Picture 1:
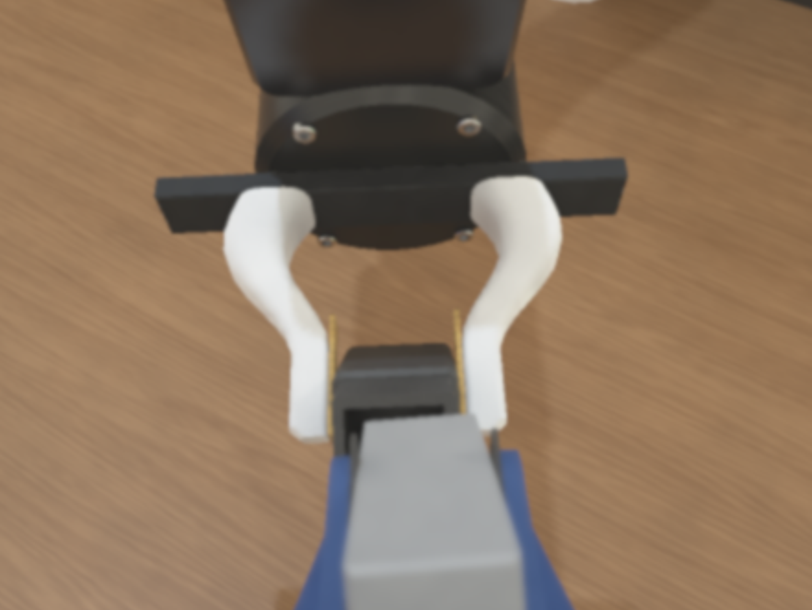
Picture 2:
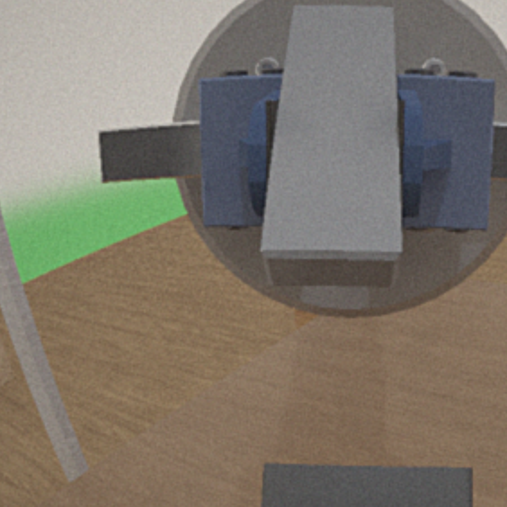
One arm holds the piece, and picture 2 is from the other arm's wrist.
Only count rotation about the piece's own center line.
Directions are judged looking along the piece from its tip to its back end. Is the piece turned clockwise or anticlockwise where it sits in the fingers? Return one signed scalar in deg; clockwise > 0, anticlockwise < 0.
2
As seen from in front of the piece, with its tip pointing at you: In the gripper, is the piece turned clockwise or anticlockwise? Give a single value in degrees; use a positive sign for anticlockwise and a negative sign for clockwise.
-2
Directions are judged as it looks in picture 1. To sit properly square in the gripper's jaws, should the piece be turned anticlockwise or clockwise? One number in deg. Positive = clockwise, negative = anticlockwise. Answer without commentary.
2
